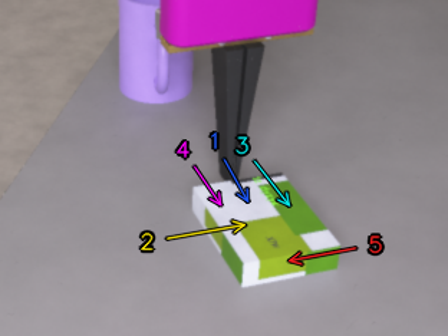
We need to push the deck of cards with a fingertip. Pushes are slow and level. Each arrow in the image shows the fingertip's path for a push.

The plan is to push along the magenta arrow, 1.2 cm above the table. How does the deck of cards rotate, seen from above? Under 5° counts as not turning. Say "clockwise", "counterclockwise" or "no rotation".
counterclockwise
